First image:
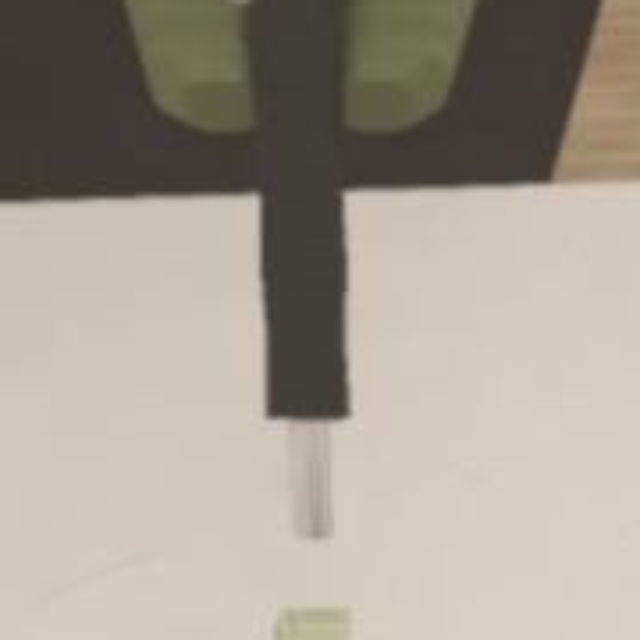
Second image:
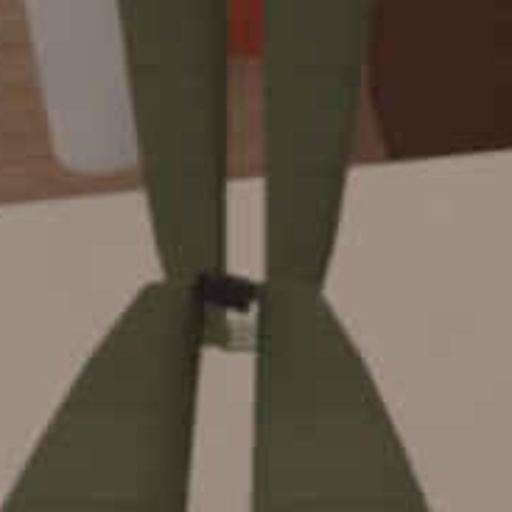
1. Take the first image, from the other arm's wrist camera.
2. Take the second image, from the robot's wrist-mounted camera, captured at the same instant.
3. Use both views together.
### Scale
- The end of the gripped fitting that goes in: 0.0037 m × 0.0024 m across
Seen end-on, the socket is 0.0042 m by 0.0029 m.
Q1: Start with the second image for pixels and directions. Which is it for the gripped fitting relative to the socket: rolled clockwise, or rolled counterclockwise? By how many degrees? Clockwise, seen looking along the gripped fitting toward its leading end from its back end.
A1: Unclear from this view: somewhere between 41° clockwise and 11° clockwise. I'd look again from closer, or from another side.

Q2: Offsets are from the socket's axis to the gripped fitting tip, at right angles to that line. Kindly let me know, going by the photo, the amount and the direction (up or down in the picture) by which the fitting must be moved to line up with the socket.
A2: Down, 8.0 mm

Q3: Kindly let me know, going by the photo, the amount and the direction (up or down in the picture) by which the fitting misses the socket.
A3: Up, 8.0 mm

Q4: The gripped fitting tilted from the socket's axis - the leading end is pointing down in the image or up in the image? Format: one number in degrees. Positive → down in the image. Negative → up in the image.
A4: -2

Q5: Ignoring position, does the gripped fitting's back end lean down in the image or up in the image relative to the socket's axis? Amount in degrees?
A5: Down, 2°

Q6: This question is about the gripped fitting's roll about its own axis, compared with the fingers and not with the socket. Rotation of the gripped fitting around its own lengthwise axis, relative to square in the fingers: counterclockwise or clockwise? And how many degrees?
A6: Unclear from this view: probably between 24° clockwise and 6° counterclockwise. A closer look or another angle would help.
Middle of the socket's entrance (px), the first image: (313, 615)
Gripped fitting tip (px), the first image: (312, 536)
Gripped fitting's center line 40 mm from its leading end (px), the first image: (296, 25)
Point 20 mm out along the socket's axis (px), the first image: (309, 400)
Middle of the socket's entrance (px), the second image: (241, 334)
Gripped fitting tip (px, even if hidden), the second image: (236, 284)
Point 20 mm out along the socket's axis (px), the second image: (236, 336)
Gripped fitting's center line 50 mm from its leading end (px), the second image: (226, 290)
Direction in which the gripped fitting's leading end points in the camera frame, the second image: [0.00, -0.03, 1.00]
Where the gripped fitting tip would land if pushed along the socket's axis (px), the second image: (238, 286)

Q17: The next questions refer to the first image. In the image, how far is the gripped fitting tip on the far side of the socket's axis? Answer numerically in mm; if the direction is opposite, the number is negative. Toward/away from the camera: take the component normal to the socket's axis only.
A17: -8.0

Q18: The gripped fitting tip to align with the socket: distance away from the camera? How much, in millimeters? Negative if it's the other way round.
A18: +8.0

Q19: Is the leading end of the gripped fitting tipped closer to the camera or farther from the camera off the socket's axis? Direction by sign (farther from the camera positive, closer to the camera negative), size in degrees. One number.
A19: -2

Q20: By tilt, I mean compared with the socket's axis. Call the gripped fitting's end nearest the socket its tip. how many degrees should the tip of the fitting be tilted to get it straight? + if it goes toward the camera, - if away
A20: -2°
